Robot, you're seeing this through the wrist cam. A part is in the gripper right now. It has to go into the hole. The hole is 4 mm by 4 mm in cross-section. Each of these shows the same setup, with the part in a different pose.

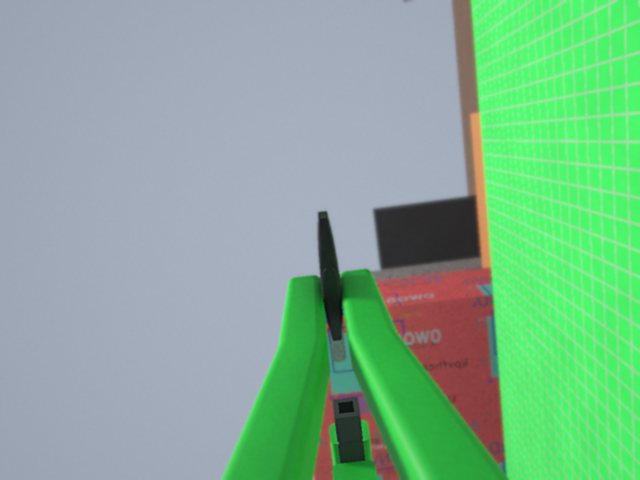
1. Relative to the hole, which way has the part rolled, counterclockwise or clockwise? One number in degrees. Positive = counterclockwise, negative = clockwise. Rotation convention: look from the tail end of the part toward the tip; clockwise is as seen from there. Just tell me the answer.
0.0

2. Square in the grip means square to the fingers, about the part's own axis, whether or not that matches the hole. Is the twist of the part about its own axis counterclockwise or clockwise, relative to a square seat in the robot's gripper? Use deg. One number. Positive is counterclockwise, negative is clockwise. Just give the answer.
0.0

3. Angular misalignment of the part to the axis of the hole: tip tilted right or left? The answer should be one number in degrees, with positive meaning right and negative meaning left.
-0.4

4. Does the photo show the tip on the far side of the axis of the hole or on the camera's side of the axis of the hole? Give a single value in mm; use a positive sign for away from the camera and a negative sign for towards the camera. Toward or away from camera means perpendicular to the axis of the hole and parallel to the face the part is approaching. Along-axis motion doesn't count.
5.2
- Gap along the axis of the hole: 11.7 mm

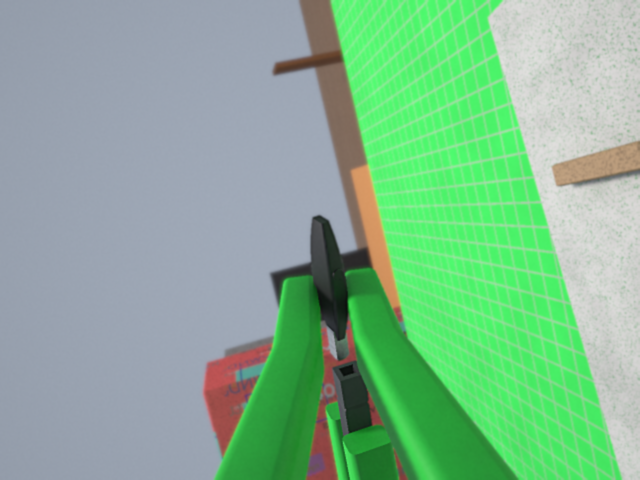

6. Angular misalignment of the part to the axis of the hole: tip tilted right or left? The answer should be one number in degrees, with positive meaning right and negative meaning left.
-0.8

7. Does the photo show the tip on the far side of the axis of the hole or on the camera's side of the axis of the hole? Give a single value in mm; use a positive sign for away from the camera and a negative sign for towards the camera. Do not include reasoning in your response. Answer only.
3.5
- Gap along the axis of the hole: 1.8 mm

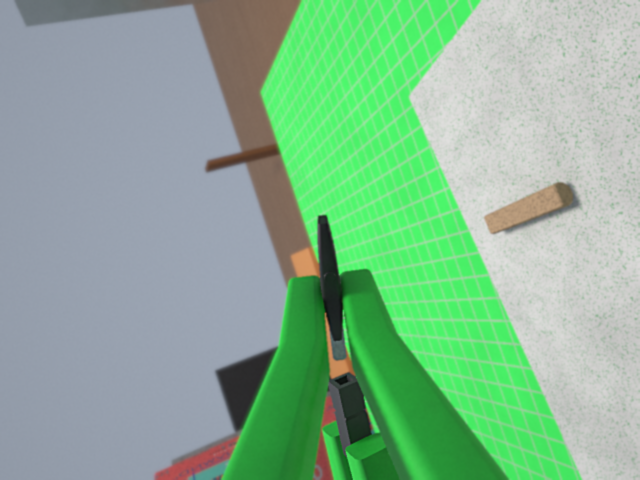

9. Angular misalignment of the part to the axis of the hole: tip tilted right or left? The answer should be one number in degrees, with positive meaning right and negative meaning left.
-4.1

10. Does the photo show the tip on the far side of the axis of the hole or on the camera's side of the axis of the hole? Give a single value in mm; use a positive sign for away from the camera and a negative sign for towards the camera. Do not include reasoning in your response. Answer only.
-2.1
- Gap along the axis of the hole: 7.5 mm

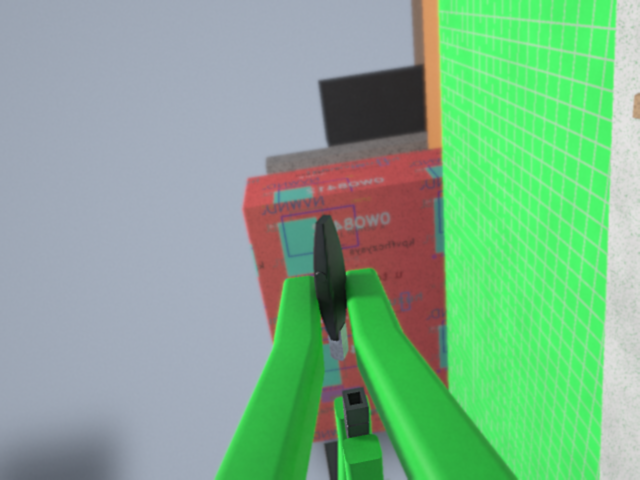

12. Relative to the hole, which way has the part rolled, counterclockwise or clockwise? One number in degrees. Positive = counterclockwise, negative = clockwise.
-29.9

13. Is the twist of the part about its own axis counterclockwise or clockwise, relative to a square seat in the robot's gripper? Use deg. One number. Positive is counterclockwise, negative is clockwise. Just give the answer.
-25.0

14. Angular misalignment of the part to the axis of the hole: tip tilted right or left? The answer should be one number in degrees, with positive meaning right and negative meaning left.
1.6

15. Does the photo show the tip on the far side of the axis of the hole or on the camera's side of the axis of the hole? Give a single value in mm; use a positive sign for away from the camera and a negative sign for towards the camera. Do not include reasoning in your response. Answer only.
-1.9
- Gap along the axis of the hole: 23.5 mm
